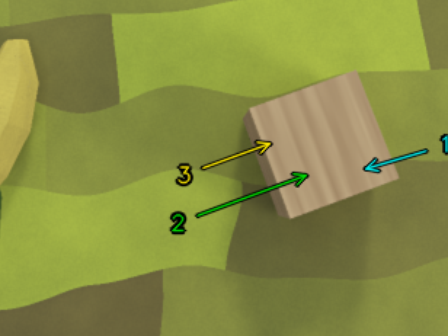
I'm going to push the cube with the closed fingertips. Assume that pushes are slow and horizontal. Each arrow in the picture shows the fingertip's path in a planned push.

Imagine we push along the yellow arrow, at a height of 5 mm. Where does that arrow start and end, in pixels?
From [202, 168] to [269, 143]

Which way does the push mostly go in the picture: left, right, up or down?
right

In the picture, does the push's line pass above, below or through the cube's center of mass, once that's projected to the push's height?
Above it

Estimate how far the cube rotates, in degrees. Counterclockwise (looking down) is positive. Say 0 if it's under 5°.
-14
